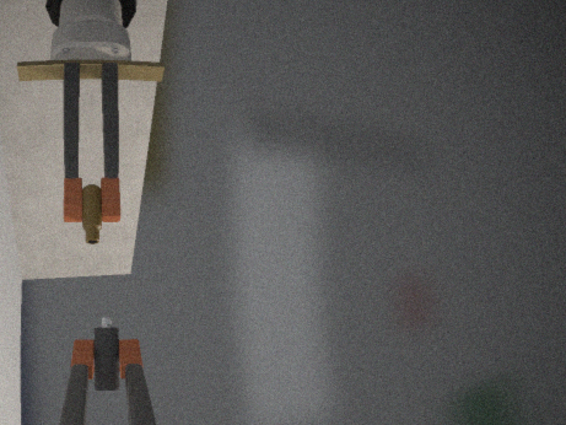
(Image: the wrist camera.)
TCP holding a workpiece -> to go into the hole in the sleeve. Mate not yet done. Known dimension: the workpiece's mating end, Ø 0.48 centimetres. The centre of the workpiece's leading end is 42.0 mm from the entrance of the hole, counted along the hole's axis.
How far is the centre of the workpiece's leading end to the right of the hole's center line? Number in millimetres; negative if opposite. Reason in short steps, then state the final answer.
Tip at (106, 318), hole at (92, 241)
Gap along the axis ≈ 42.0 mm
Pushed straight in, it lands at (104, 244)
Its miss has a component of 11.5 px to the right
Scale that way ≈ 1.8 px/mm
Offset = 11.5 / 1.8 = 6.4 mm
Final answer: +6.4
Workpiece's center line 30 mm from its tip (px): (106, 374)
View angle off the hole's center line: 68 degrees
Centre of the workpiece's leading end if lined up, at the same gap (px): (94, 317)
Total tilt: 2 degrees
